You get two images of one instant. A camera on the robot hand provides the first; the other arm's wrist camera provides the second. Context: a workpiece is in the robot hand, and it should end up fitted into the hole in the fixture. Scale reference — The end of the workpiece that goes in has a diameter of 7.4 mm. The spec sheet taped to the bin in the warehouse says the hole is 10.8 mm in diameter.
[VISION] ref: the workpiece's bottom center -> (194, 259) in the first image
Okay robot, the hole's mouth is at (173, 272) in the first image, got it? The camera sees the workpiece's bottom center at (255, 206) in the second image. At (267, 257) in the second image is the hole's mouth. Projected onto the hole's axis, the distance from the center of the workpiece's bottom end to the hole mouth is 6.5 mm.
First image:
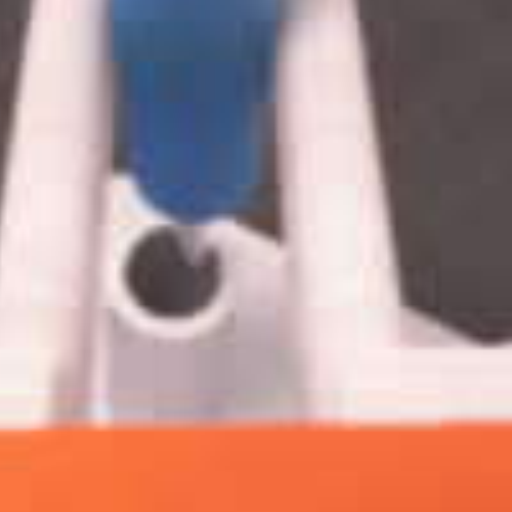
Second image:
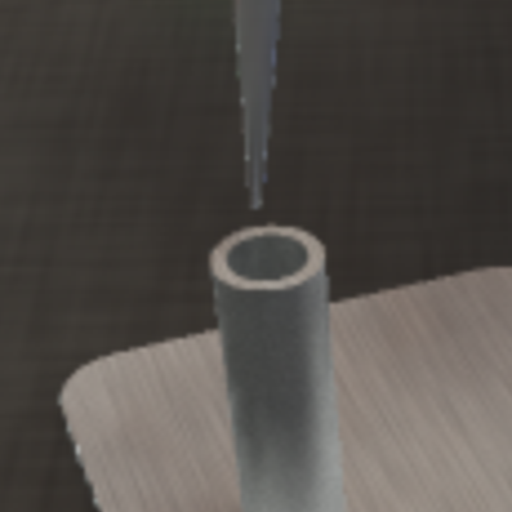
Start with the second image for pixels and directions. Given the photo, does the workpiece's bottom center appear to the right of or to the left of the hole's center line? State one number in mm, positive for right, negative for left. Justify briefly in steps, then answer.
Bottom at (255, 206), hole at (267, 257)
Gap along the axis ≈ 6.5 mm
Pushed straight in, it lands at (260, 249)
Its miss has a component of 6.5 px left
Scale that way ≈ 7.77 px/mm
Offset = 6.5 / 7.77 = 0.8 mm
Final answer: -0.8
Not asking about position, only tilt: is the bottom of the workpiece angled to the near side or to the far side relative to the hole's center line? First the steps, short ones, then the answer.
Bottom at (255, 206)
20 mm back along its center line: (256, 61)
If it were straight, that would be at (240, 64)
The difference has a component of 3.3 px to the far side
At about 4.11 px/mm, that's 3.3 / 4.11 = 0.8 mm
Its top leans asin(0.8 / 20) = 2° that way, so its bottom points to the near side
Final answer: Near side
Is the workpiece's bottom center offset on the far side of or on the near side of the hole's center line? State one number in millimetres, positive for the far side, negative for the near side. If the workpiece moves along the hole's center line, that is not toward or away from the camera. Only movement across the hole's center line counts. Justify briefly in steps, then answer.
The second image: bottom at (255, 206), hole at (267, 257)
The first image: bottom at (194, 259), hole at (173, 272)
Let g be the gap along the axis, d the offset away from the second image's camera, and s the offset to the right in the second image
s ≈ -0.8 mm
In the second image it looks 6.5 mm out along the axis: 0.83 g + 0.56 d = 6.5
In the first image it looks 2.1 mm across the axis (right is positive): 0.8 d - 0.59 s = 2.1
Solving: g = 6.5 mm, d = 2.0 mm
Final answer: +2.0
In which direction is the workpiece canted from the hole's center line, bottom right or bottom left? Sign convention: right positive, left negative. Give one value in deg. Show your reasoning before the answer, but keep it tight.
Bottom at (255, 206)
20 mm back along its center line: (256, 61)
If it were straight, that would be at (240, 64)
The difference has a component of 16.4 px right
At about 8.31 px/mm, that's 16.4 / 8.31 = 2.0 mm
Its top leans asin(2.0 / 20) = 6° that way, so its bottom points left
Final answer: -6
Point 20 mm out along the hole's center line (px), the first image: (178, 210)
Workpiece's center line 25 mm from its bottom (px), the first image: (194, 202)
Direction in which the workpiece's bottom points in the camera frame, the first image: [-0.07, 0.30, 0.95]
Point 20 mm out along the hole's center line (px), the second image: (253, 120)
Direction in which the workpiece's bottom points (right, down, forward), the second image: [-0.09, 0.76, 0.65]
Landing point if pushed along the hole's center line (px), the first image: (192, 278)
